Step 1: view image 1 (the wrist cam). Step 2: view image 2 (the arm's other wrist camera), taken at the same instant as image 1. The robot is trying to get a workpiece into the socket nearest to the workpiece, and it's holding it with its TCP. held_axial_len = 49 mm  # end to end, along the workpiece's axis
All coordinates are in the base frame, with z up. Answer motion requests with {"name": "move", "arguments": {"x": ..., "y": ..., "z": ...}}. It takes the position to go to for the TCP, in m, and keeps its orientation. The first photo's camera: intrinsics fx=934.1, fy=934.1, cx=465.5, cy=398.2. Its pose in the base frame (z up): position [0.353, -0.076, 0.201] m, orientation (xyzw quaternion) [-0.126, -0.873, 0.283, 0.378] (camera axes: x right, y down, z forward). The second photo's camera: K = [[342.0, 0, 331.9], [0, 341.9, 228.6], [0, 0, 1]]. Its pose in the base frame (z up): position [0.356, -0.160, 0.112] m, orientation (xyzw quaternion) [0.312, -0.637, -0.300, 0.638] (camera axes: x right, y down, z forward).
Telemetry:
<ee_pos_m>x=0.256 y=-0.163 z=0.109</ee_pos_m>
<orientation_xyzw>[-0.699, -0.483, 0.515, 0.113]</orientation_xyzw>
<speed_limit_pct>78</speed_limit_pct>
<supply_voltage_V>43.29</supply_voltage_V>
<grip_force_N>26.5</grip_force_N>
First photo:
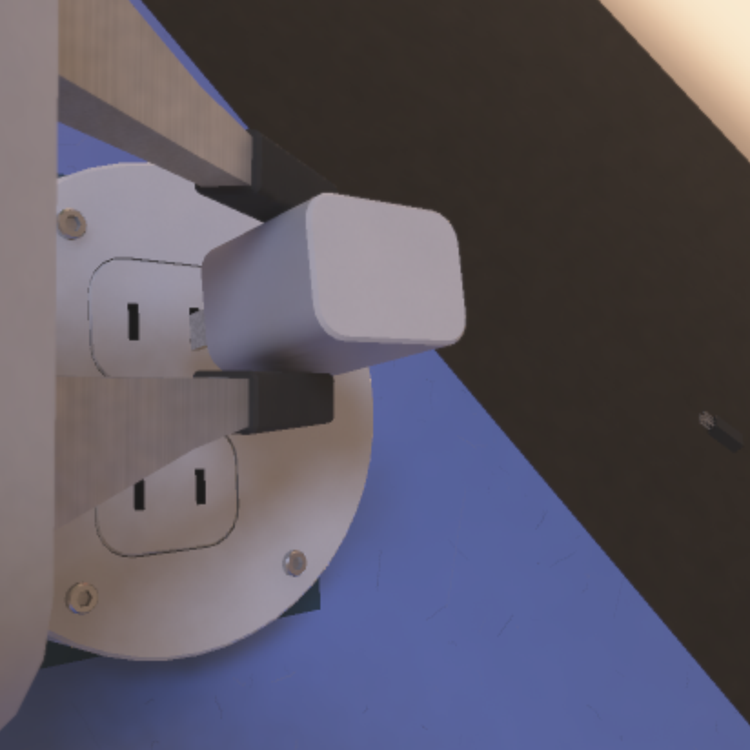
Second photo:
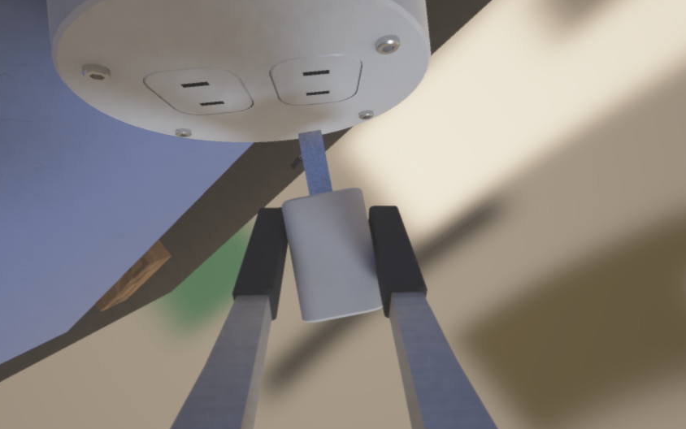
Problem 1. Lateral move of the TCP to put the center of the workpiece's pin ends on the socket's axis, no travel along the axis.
{"name": "move", "arguments": {"x": 0.260, "y": -0.166, "z": 0.111}}
